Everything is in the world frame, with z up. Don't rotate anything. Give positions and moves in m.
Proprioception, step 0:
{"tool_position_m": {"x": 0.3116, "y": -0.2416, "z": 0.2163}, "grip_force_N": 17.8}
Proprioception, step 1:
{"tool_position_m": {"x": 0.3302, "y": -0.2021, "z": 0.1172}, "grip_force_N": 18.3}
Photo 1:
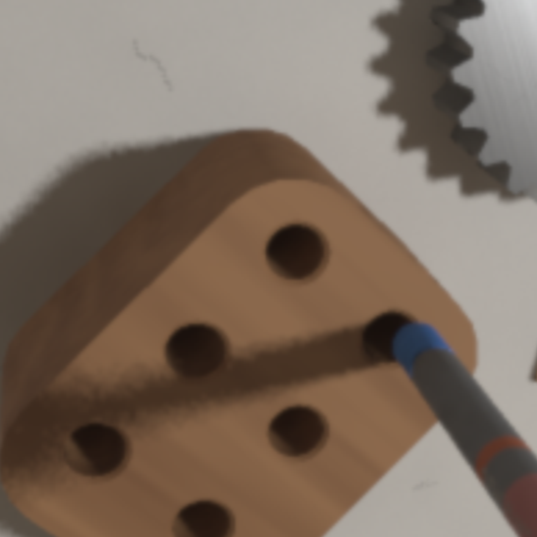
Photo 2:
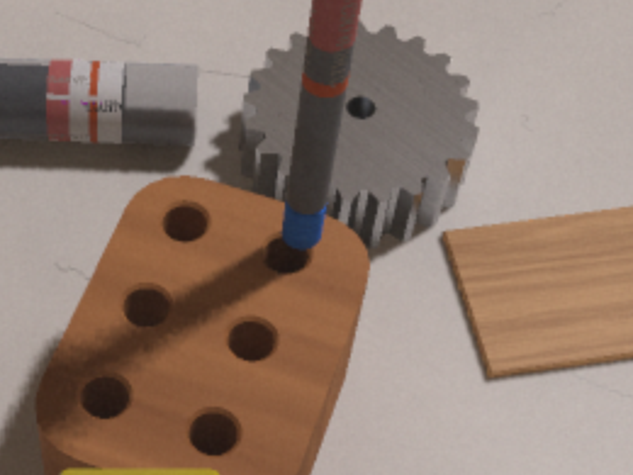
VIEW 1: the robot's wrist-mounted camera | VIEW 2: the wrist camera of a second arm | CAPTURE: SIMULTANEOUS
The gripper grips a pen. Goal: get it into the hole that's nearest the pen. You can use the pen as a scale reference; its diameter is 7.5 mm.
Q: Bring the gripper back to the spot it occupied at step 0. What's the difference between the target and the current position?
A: {"x": -0.0186, "y": -0.0395, "z": 0.0991}
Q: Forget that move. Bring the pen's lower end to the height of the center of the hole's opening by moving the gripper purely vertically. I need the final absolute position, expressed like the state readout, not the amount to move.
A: {"x": 0.3302, "y": -0.2021, "z": 0.1141}
